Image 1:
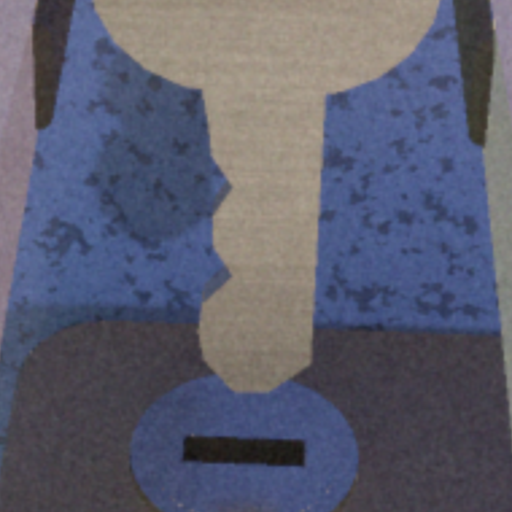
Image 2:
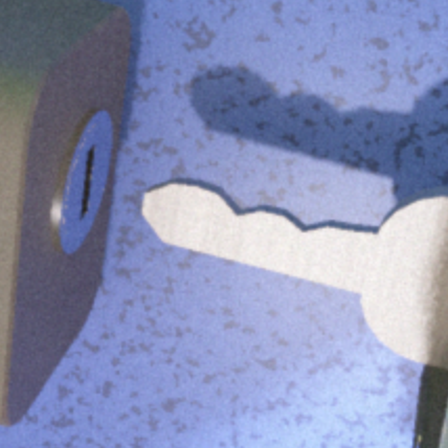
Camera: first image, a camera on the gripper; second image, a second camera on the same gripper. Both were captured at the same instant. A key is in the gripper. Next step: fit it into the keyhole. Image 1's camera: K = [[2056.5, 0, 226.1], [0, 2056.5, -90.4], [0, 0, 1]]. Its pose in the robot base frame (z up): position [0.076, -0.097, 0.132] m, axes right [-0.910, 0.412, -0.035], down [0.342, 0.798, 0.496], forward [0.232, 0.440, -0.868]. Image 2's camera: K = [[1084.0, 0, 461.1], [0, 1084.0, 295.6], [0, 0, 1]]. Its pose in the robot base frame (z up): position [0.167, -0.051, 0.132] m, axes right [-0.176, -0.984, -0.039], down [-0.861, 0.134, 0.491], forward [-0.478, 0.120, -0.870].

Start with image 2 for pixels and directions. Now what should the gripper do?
It's lined up and straight, so guide it straight in.
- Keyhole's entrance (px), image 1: (244, 451)
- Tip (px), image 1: (250, 381)
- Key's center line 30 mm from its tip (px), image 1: (262, 47)
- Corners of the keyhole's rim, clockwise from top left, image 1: (184, 435), (305, 440), (305, 467), (182, 462)
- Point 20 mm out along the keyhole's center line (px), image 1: (251, 245)
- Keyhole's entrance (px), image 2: (87, 182)
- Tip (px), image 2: (146, 199)
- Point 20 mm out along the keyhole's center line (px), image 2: (253, 225)
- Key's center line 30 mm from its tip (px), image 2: (390, 264)
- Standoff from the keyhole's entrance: 7 mm
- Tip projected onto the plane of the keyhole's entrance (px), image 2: (87, 184)
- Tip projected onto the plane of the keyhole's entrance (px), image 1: (248, 451)
